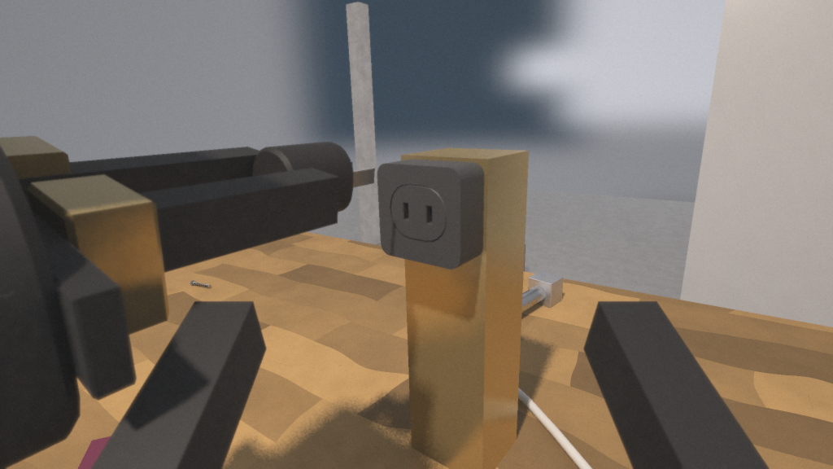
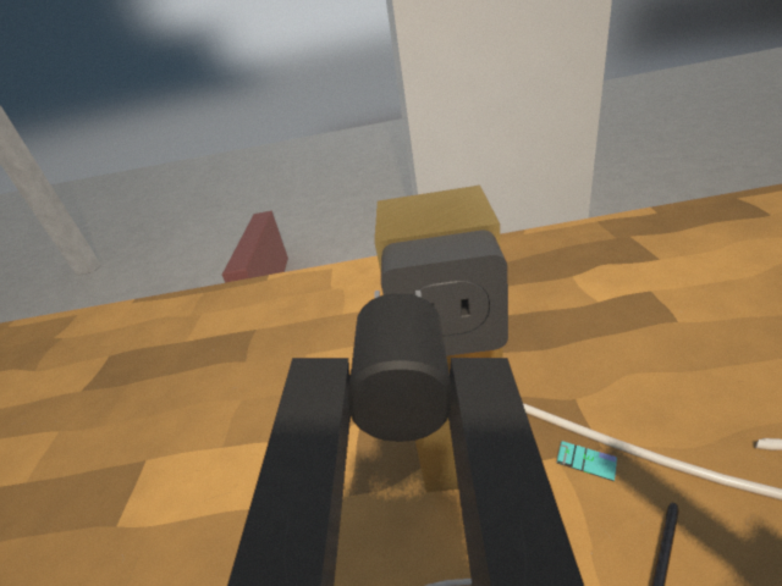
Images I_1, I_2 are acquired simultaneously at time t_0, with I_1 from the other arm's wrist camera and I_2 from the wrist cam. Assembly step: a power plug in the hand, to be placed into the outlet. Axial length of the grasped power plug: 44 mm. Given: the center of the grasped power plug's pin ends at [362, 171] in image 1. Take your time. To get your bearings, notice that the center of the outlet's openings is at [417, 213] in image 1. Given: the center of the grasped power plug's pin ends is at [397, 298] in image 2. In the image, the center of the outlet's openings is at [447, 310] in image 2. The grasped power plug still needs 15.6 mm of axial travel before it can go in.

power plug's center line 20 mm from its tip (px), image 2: [398, 339]
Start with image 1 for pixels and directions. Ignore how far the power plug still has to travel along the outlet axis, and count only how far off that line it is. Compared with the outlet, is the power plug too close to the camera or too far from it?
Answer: Too far
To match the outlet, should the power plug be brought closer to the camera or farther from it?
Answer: Closer
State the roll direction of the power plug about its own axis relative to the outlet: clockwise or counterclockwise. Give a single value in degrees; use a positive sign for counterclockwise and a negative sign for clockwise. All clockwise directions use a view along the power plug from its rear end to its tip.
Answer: -9
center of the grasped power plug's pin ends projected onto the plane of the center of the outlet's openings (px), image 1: [387, 167]
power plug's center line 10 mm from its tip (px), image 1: [345, 174]
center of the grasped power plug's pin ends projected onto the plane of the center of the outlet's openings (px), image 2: [396, 272]
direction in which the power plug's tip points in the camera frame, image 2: [0.00, -0.56, 0.83]
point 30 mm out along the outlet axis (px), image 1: [369, 228]
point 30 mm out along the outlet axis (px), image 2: [458, 367]
